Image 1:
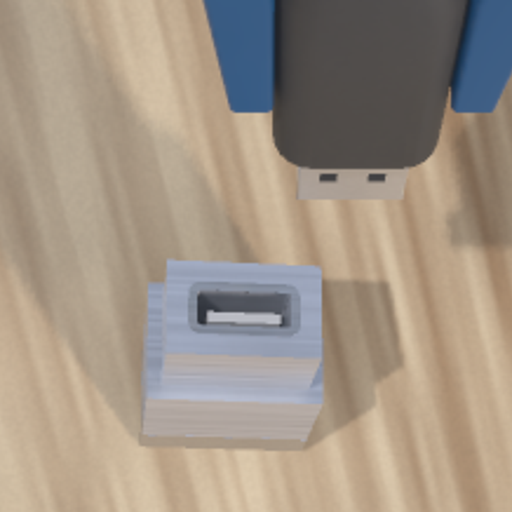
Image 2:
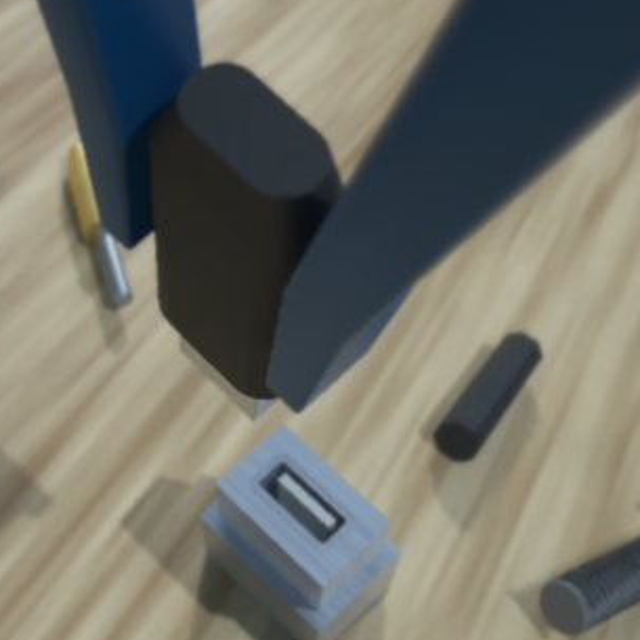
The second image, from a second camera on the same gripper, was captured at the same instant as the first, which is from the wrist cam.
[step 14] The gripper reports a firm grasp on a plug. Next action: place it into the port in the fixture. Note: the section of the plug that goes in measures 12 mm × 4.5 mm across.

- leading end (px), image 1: [349, 182]
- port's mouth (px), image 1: [244, 309]
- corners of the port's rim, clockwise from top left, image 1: [197, 289], [291, 293], [291, 328], [197, 324]
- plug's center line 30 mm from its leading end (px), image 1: [365, 40]
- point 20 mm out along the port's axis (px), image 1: [260, 247]
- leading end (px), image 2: [229, 372]
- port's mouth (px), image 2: [302, 502]
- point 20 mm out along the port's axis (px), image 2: [306, 444]
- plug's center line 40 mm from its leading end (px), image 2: [248, 183]
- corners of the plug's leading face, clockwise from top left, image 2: [178, 349], [207, 323], [282, 396], [253, 423]
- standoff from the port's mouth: 31.3 mm
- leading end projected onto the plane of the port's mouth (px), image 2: [237, 475]
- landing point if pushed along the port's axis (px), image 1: [311, 286]
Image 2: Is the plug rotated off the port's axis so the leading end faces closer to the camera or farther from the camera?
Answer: farther
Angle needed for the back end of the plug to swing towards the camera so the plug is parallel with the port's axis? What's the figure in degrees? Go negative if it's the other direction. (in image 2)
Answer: -4.8
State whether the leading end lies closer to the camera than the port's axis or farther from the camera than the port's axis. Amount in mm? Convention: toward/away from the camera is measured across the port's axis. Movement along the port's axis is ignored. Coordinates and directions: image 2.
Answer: farther, 3.9 mm
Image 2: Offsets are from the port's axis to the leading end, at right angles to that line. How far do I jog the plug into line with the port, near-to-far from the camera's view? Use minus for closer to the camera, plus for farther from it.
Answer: -3.9 mm
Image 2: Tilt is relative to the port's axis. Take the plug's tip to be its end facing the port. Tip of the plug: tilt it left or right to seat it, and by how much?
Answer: Right by 3.9°
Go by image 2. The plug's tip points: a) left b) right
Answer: a
